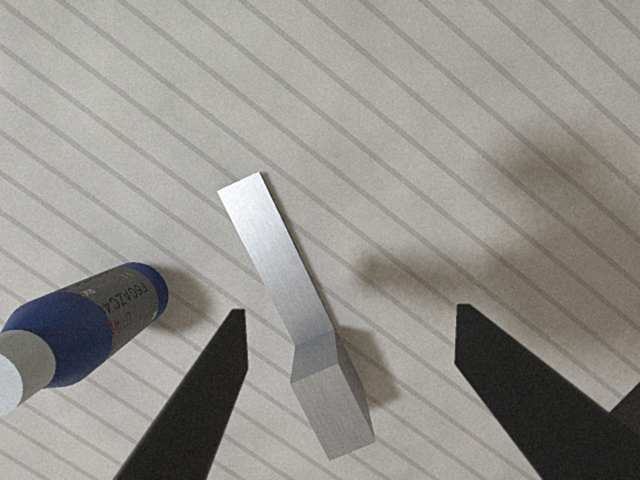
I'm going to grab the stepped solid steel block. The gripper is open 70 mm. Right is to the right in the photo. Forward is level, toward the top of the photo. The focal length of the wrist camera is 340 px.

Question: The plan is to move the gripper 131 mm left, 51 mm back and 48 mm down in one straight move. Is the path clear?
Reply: No.
